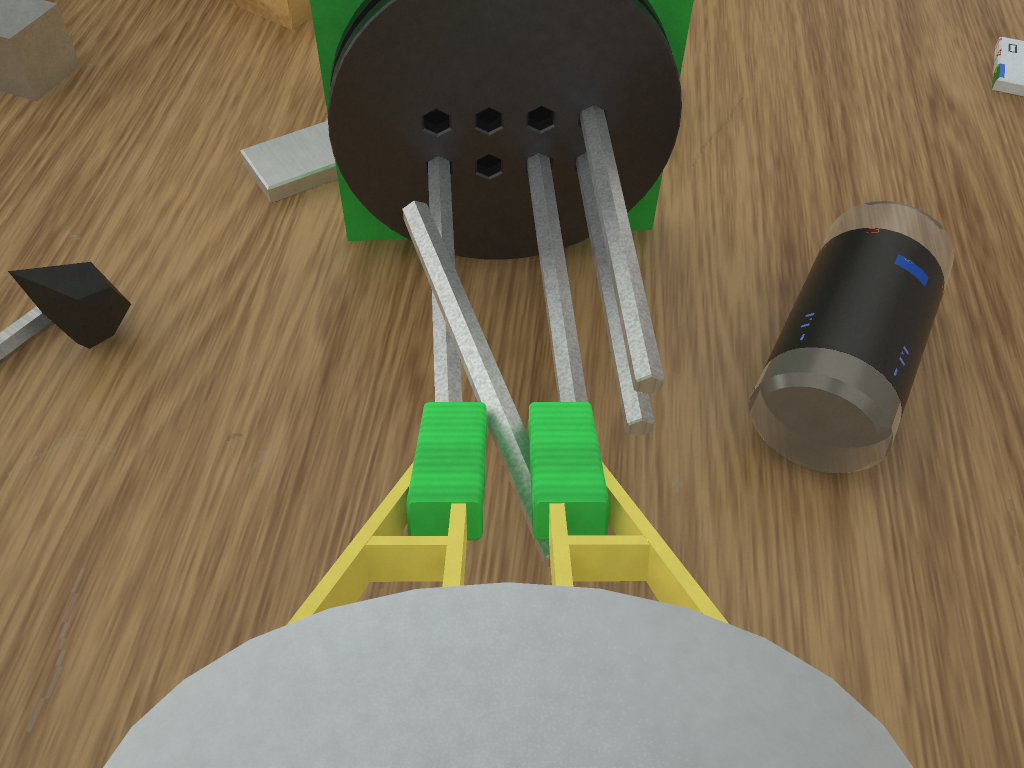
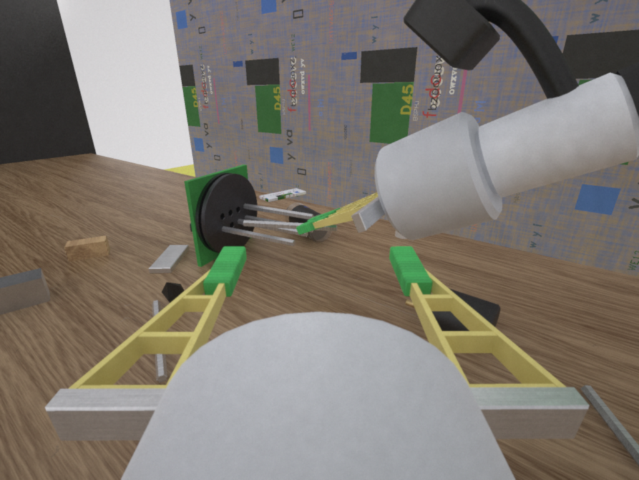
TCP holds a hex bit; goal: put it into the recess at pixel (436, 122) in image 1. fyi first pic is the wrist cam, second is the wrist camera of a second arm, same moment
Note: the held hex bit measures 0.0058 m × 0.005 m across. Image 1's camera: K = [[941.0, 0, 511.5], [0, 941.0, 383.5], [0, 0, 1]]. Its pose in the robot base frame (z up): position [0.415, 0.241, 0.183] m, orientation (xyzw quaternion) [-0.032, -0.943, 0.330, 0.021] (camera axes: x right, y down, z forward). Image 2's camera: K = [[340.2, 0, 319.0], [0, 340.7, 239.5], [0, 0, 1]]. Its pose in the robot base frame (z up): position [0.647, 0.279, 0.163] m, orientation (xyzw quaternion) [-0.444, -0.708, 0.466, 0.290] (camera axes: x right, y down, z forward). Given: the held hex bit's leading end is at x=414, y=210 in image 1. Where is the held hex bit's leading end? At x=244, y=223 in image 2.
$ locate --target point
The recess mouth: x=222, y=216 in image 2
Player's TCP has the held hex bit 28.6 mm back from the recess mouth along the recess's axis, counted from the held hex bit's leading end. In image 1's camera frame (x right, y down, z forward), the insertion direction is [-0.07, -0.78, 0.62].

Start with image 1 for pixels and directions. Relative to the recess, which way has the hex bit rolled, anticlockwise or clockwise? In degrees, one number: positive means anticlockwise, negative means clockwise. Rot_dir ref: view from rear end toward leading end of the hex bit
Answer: 1
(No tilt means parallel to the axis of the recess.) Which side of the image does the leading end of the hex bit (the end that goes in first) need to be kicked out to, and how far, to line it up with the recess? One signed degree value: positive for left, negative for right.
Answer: -15°
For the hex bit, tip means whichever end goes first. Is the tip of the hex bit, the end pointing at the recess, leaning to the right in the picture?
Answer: No
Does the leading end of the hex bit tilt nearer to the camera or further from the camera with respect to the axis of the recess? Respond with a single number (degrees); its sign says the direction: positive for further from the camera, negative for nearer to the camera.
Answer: 1
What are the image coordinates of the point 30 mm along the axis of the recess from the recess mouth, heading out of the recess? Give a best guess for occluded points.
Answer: x=440, y=213
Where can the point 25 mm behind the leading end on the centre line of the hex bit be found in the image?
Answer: x=449, y=294
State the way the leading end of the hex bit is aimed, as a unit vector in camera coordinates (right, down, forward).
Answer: [-0.32, -0.73, 0.60]
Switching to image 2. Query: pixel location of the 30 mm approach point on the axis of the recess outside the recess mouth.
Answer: x=248, y=221
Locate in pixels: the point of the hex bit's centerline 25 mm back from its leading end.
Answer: x=271, y=224
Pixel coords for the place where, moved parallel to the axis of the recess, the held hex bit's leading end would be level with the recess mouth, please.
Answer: x=219, y=218
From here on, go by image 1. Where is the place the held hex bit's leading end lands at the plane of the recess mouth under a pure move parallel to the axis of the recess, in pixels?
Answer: x=413, y=124
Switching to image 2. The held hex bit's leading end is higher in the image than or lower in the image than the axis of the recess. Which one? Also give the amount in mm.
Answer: 2.4 mm lower
